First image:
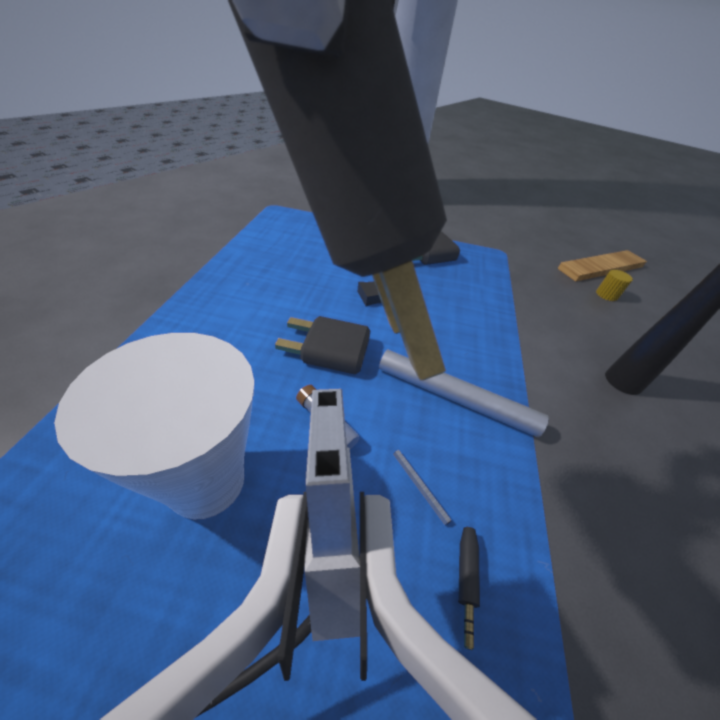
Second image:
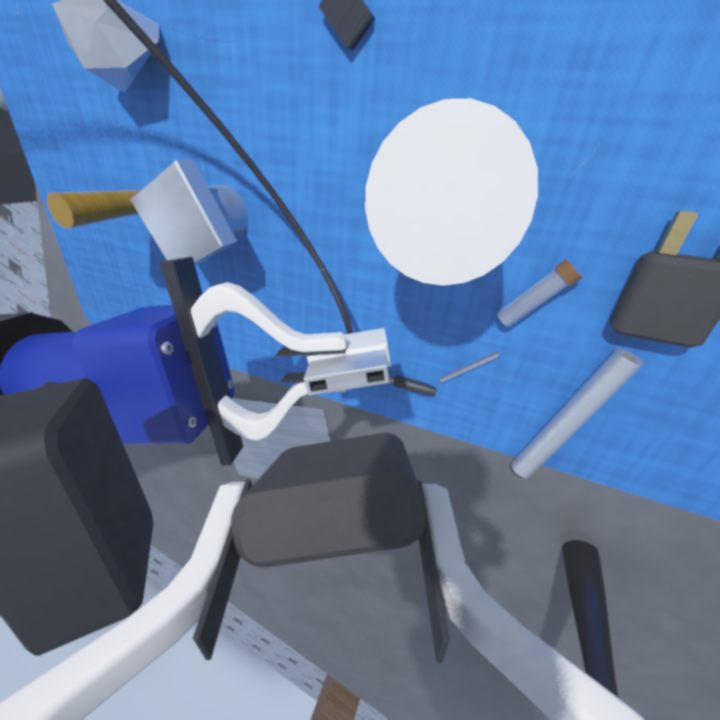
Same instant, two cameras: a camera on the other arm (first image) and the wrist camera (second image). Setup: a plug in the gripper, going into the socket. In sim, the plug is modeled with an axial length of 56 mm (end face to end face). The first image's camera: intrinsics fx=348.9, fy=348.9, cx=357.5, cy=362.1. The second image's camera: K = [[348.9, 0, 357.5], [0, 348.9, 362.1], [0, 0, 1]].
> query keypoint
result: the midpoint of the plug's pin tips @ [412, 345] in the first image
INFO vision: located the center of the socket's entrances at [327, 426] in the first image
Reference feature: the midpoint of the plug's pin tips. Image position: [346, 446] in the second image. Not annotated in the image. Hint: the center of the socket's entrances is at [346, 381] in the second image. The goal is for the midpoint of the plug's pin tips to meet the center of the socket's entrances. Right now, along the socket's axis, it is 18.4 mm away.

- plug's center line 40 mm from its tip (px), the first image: [326, 92]
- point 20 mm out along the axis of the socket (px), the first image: [322, 335]
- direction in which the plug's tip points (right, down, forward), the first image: [0.36, 0.85, 0.39]
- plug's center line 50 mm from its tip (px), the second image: [329, 513]
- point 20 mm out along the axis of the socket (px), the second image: [343, 407]
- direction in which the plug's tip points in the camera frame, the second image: [0.04, -0.03, 1.00]
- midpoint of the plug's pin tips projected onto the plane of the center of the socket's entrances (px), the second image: [348, 418]
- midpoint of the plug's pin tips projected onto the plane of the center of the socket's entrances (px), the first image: [407, 428]
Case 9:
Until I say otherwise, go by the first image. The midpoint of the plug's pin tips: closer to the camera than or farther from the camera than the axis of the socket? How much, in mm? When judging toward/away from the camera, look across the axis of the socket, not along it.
0 mm
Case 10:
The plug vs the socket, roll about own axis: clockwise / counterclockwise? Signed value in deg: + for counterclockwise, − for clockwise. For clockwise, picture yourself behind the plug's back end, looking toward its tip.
0
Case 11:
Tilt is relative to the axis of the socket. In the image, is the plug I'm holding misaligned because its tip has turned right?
Yes
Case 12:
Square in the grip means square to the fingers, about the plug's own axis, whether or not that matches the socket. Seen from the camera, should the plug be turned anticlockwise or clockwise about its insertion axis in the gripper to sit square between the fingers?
Clockwise
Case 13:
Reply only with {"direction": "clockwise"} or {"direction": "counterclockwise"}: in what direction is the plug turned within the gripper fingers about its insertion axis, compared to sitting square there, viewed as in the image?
{"direction": "counterclockwise"}
